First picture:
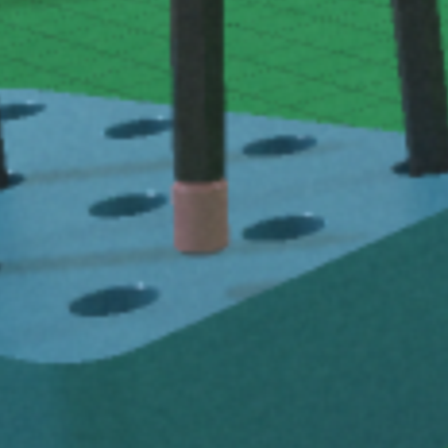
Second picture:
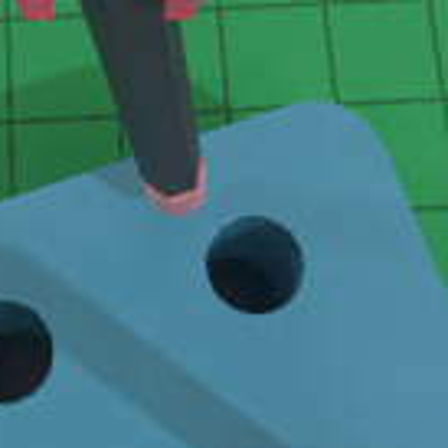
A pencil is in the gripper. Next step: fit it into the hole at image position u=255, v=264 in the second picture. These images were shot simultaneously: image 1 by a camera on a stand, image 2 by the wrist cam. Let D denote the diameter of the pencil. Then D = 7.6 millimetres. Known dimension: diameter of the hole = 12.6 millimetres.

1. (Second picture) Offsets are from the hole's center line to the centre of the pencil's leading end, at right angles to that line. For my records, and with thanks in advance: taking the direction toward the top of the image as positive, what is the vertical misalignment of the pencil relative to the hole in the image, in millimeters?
+9 mm

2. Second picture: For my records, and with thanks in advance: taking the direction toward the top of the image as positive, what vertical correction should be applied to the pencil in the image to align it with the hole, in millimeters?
-9 mm

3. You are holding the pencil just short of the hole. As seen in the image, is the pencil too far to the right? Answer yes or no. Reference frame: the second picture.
No

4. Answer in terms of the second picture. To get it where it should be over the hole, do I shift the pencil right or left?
right

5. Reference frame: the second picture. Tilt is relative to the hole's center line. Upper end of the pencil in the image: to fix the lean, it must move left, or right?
right

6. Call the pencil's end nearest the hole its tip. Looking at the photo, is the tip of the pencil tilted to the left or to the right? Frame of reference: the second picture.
To the right.

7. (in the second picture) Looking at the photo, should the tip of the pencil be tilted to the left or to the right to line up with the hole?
To the left.
